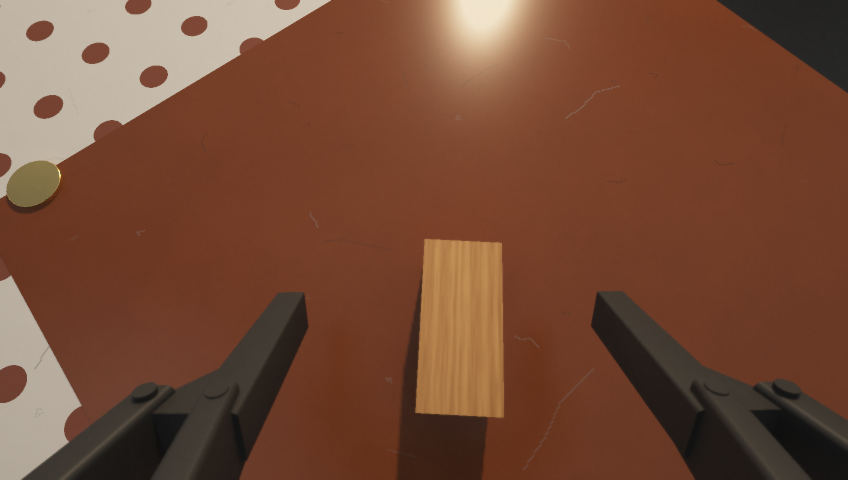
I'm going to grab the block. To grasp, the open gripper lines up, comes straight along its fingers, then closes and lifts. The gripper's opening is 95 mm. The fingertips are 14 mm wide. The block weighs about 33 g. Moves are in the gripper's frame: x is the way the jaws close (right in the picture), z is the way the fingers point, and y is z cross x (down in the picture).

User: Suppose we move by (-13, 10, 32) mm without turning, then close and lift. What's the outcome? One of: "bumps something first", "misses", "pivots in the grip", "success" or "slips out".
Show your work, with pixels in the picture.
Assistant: Open fingertips: (299, 289) and (528, 288)
Their height above the table: 9 mm
Way in: clear.
The fingers overlap it by 35 mm from their tips.
Width at the pads: 28 mm
Once gripped, the pads press on it head-on.
Weight: about 33 g
Center of mass: (457, 327)
The pads can hold that.
Answer: success
